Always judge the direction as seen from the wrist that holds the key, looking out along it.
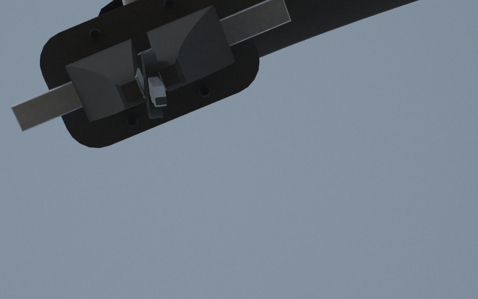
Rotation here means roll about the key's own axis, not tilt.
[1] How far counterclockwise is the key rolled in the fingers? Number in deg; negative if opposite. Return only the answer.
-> 16
